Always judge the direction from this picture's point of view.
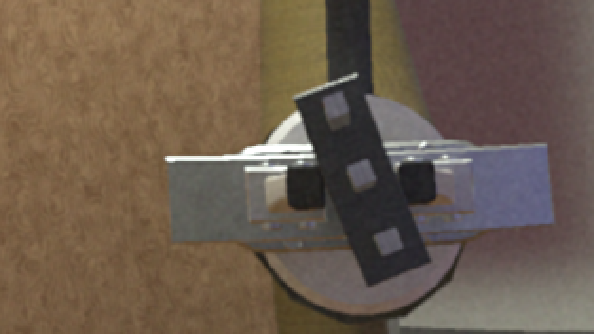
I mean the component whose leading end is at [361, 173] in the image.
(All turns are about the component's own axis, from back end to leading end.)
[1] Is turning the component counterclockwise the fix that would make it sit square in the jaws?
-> No
